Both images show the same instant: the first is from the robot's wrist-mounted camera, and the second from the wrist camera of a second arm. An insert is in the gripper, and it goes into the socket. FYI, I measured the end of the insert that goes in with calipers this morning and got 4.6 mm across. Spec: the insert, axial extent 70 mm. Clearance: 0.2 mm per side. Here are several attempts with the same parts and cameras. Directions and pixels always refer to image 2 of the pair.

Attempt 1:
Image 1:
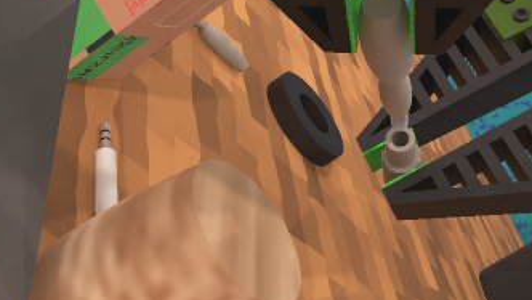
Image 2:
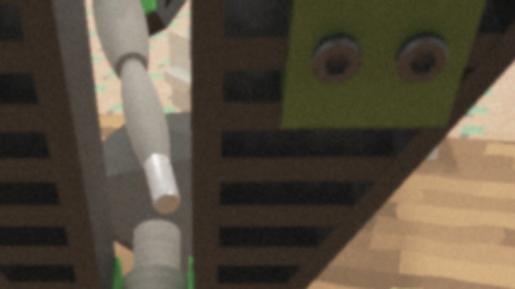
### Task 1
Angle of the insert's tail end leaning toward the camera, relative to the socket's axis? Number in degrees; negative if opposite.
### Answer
-8
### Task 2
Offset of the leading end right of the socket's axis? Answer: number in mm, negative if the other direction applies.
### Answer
1.6
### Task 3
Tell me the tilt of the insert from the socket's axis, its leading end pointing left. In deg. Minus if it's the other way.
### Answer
-11
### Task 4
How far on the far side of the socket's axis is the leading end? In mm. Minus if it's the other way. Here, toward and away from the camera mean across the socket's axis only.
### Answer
-1.0
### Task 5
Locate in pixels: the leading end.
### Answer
[167, 203]
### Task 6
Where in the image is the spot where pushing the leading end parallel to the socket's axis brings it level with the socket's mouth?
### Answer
[166, 231]

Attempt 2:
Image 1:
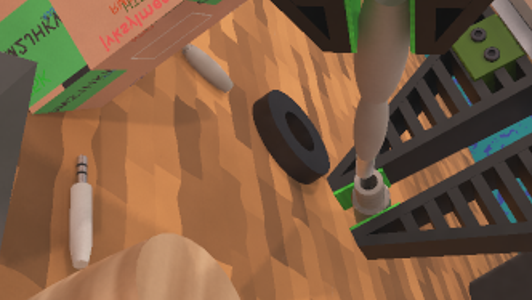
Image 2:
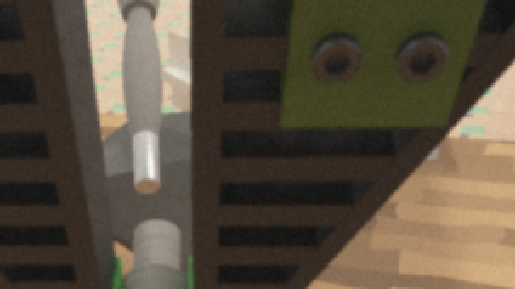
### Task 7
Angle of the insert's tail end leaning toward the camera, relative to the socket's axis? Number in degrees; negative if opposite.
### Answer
6
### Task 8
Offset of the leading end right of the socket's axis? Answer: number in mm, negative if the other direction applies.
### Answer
-1.9
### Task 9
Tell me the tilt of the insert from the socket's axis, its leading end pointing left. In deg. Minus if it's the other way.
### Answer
-4
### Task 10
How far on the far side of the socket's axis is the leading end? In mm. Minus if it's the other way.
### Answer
1.5
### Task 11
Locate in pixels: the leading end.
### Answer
[147, 186]
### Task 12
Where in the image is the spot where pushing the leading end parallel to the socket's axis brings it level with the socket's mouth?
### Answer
[145, 239]

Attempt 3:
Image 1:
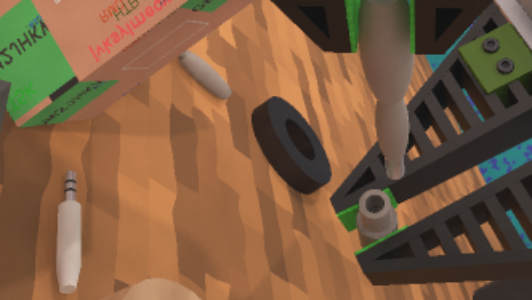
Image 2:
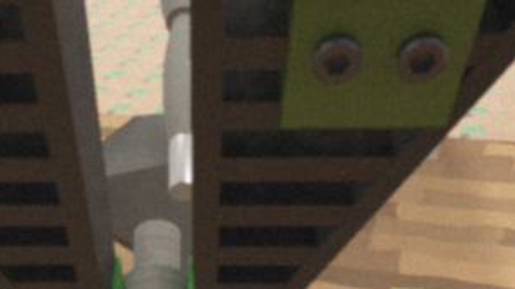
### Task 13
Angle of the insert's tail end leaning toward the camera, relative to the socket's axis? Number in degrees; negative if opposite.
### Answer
0
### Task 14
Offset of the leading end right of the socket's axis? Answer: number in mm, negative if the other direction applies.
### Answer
4.2
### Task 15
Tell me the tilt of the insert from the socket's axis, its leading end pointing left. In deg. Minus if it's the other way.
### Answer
0
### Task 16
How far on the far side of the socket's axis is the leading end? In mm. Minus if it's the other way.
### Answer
-8.1
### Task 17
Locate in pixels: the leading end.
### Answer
[183, 191]
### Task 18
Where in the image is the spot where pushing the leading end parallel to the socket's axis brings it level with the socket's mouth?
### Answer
[182, 203]

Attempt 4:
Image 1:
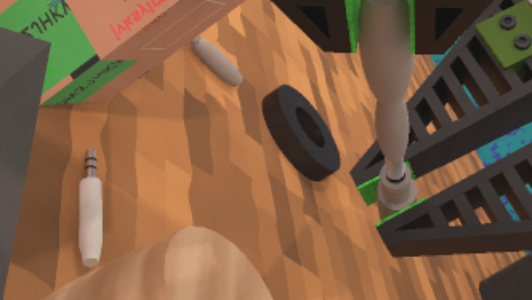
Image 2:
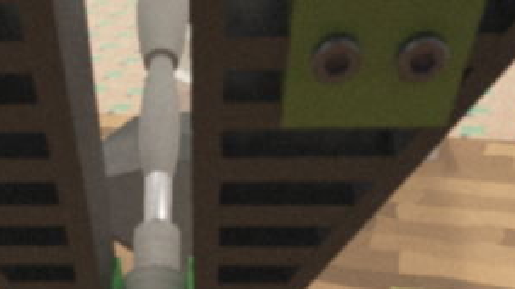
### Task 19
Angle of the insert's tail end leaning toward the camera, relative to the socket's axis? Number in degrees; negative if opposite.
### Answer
0
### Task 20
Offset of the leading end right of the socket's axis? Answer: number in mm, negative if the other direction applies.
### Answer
0.0
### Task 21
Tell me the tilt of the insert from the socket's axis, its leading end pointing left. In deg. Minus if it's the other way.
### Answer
0
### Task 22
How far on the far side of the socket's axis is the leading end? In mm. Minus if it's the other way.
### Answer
0.0
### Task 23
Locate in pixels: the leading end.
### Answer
[157, 226]
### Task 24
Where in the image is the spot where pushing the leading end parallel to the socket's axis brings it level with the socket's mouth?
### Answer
[157, 234]
